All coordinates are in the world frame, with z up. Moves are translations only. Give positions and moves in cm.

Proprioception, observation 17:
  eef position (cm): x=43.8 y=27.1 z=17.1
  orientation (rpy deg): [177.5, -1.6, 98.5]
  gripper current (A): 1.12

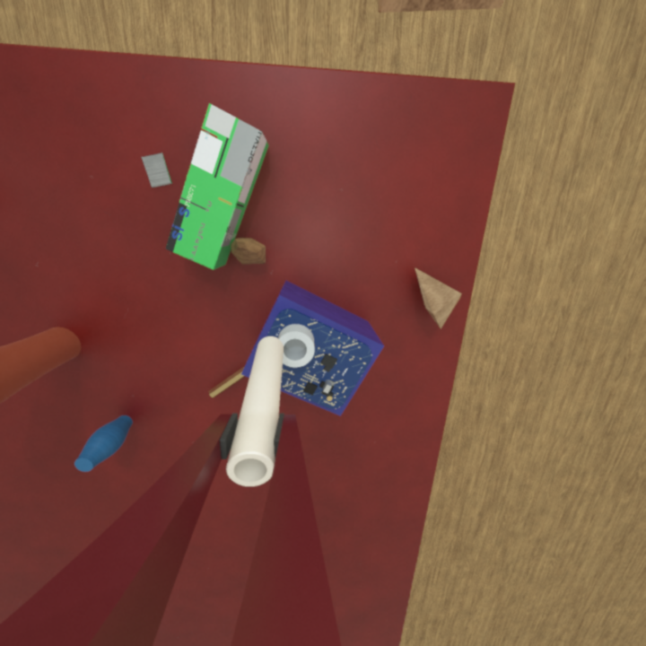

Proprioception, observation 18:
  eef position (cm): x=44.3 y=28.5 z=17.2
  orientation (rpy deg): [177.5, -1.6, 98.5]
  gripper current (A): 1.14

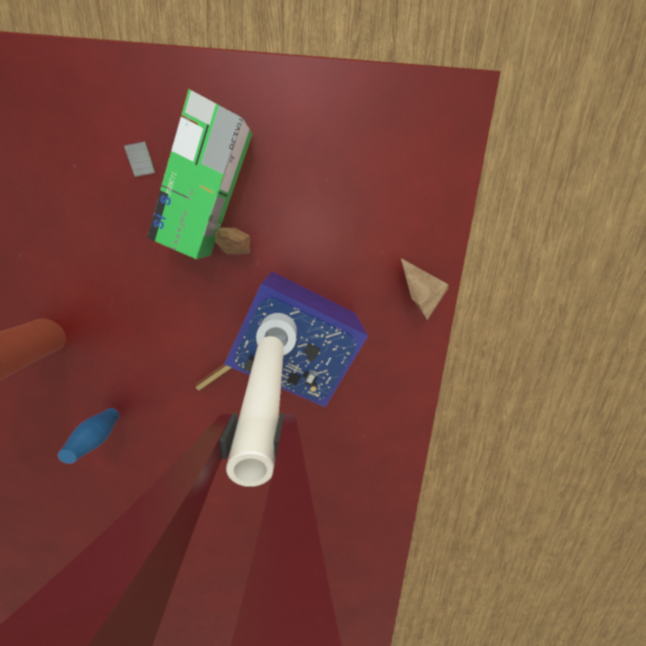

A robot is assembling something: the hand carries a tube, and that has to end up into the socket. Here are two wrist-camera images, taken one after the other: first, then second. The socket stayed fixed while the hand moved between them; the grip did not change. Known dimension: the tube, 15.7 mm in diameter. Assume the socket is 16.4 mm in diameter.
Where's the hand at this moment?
x=44.3 y=28.5 z=17.2
